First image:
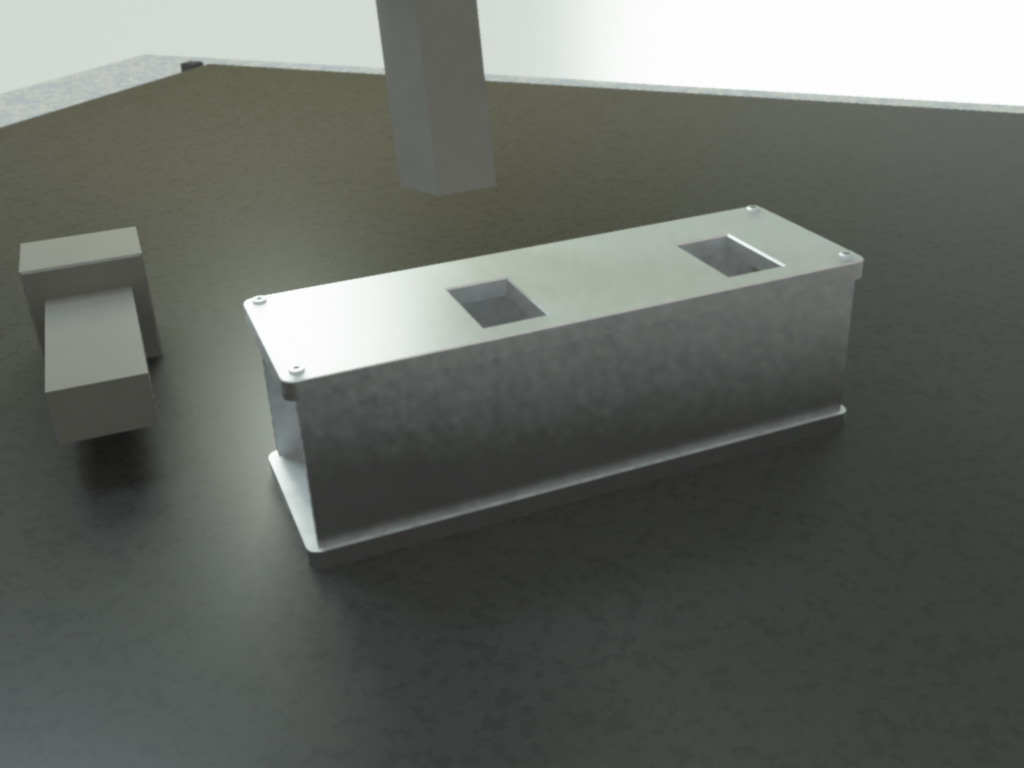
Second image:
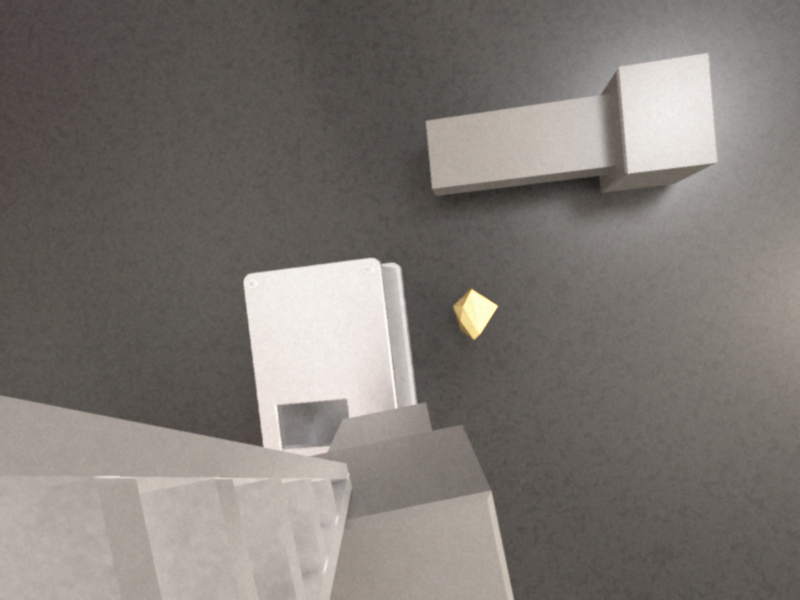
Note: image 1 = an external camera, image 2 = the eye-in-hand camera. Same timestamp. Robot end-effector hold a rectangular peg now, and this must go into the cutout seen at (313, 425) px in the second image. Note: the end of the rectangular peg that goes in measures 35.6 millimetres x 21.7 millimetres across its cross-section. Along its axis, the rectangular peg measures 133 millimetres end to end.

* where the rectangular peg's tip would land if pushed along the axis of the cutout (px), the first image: (451, 259)
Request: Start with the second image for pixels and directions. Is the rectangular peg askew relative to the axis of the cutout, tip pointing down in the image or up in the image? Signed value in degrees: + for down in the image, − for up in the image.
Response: 1
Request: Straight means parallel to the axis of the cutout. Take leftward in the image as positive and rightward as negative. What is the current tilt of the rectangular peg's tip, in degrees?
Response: 9°
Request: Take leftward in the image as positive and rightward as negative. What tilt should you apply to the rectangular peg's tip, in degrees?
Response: -9°
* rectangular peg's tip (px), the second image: (389, 436)
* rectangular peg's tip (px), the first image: (446, 185)
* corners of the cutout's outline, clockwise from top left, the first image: (446, 288), (505, 277), (547, 314), (484, 327)
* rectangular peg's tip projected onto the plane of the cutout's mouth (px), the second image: (400, 418)
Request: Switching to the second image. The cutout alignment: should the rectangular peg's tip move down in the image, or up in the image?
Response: down
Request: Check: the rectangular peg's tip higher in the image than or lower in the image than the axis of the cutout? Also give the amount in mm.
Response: higher, 5.2 mm
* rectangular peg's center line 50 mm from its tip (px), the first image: (429, 38)
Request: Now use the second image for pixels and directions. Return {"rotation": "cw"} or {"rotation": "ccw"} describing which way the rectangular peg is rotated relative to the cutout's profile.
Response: {"rotation": "ccw"}
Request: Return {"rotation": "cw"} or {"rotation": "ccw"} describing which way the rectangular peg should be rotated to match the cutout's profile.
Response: {"rotation": "cw"}
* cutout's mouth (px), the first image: (495, 301)
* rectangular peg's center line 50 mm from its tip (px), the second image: (385, 480)
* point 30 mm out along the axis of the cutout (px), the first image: (491, 214)
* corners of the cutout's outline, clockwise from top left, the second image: (275, 405), (346, 399), (351, 445), (281, 449)
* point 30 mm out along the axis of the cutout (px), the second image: (290, 444)
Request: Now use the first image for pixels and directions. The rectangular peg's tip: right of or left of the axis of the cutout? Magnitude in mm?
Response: left, 14.3 mm
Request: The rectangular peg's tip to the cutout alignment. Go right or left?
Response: right
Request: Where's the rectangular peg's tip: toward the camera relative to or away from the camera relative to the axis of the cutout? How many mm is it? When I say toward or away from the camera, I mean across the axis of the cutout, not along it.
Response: away, 40.6 mm
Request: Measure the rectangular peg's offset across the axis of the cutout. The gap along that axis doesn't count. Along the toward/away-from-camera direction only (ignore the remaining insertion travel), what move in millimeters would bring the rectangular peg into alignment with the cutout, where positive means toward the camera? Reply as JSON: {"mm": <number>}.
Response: {"mm": 40.6}
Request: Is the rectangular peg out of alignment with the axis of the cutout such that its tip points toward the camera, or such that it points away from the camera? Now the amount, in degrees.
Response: toward, 8 degrees
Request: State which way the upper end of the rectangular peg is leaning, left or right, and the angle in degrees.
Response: Left, 3 degrees
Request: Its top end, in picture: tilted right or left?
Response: left
